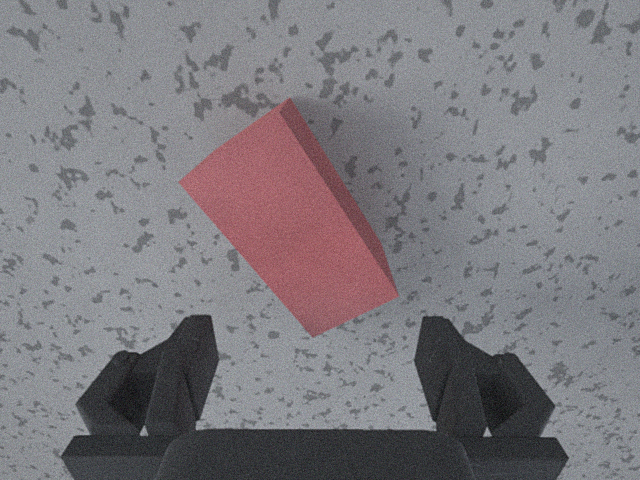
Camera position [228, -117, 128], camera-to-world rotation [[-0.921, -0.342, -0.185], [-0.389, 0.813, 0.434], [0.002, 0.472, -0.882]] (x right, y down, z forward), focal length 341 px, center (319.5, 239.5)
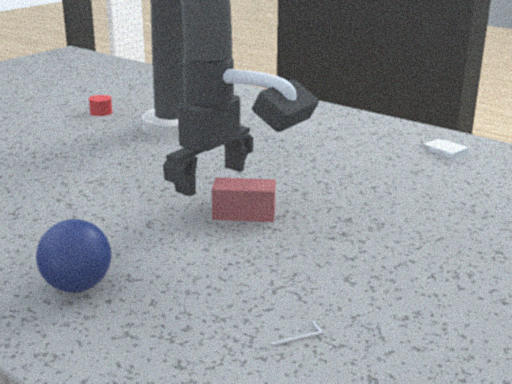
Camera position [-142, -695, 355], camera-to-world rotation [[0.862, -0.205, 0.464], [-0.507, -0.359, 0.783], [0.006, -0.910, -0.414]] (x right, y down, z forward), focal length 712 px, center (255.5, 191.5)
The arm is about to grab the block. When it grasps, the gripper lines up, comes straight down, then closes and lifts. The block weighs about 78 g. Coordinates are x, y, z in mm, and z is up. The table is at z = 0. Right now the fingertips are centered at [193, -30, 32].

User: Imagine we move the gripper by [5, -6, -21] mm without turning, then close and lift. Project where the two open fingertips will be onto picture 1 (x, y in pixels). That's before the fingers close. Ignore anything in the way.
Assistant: [222, 288] and [402, 290]

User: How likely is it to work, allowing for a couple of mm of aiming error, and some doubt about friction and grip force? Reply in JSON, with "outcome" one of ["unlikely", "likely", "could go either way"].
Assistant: {"outcome": "unlikely"}
